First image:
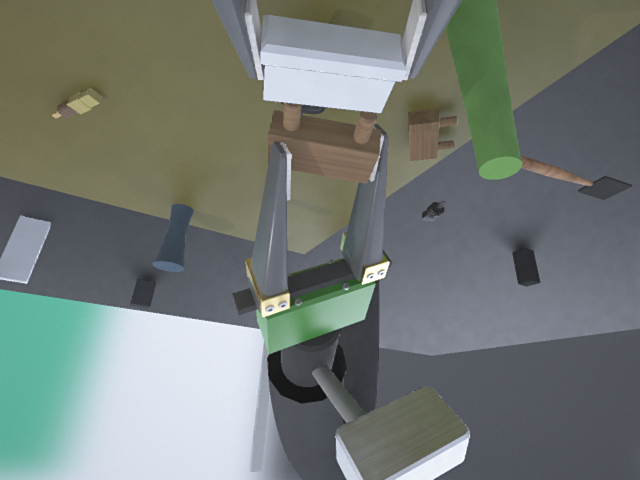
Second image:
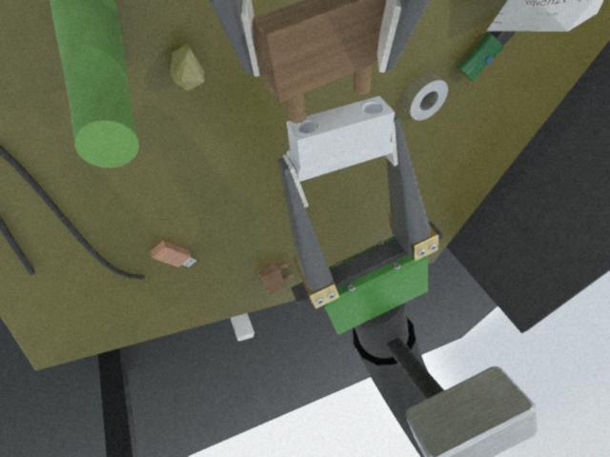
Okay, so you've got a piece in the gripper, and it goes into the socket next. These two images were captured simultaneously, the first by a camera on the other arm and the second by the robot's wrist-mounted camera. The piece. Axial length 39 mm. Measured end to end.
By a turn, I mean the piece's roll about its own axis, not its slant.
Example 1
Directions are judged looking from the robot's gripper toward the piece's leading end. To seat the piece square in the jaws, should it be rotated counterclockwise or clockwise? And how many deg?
28° clockwise
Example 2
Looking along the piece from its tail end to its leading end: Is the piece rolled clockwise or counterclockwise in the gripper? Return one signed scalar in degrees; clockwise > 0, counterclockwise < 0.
-28
